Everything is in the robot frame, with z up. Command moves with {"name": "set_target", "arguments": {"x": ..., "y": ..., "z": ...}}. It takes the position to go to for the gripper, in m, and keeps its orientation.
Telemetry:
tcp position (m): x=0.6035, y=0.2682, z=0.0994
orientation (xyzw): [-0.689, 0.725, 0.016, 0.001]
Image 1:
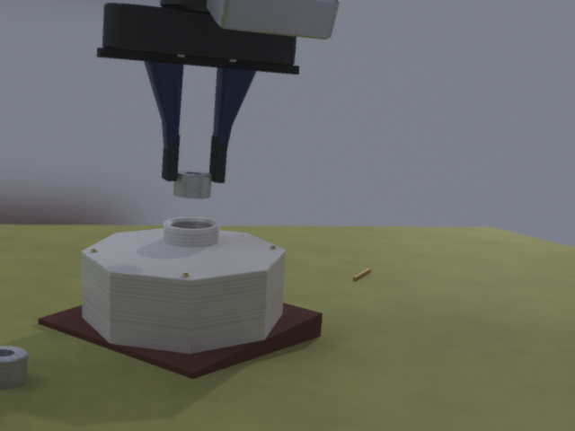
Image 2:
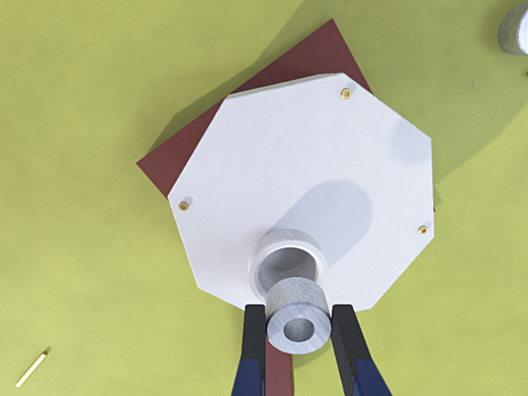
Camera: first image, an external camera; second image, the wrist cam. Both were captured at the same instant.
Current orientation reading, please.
[-0.689, 0.725, 0.016, 0.001]

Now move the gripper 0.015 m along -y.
{"name": "set_target", "arguments": {"x": 0.6035, "y": 0.2532, "z": 0.0994}}
